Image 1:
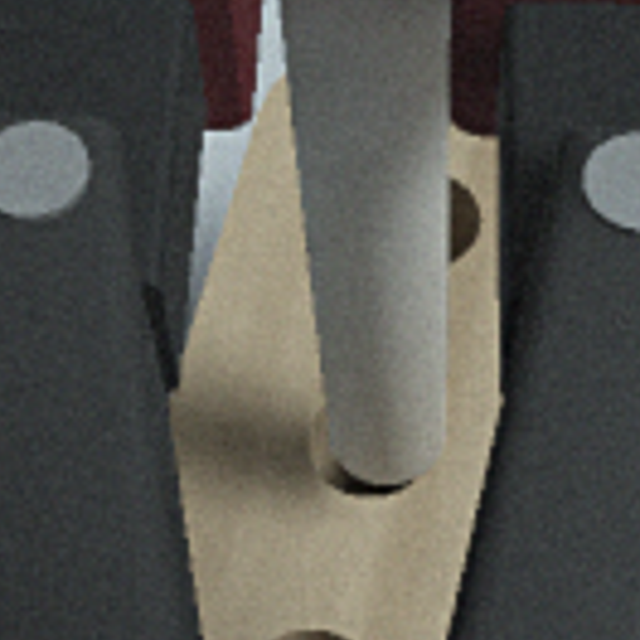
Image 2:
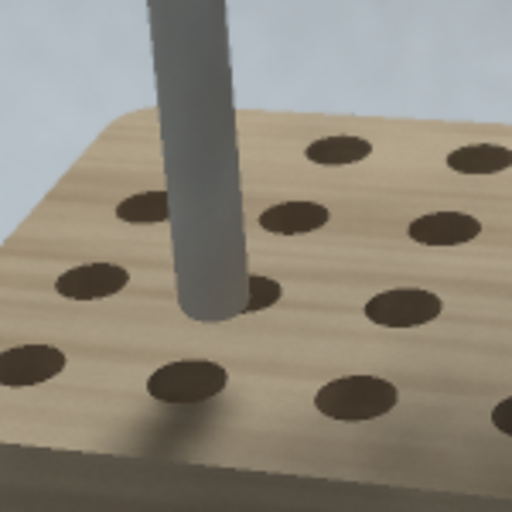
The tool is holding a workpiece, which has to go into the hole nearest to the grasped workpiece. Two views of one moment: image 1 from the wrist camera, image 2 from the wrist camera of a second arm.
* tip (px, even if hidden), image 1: [387, 436]
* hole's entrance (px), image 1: [370, 441]
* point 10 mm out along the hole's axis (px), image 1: [368, 388]
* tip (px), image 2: [214, 305]
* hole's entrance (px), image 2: [187, 381]
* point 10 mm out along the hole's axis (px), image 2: [178, 315]
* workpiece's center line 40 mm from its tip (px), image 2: [188, 19]
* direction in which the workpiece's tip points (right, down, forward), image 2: [0.06, 0.87, 0.49]
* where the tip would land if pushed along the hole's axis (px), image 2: [222, 374]
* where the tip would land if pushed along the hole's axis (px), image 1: [388, 489]

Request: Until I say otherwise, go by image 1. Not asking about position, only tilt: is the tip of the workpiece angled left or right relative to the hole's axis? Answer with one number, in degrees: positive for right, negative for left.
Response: 1

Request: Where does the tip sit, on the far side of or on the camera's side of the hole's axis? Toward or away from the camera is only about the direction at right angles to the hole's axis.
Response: camera's side

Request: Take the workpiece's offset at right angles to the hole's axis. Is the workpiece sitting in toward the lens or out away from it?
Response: in

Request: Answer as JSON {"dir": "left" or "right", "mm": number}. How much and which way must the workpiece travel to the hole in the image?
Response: {"dir": "left", "mm": 1.4}

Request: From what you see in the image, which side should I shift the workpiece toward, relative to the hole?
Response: The left

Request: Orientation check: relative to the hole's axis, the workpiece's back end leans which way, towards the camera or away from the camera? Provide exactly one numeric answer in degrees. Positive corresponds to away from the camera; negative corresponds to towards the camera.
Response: -1

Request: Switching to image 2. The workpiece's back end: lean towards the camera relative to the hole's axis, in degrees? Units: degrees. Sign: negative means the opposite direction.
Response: 1
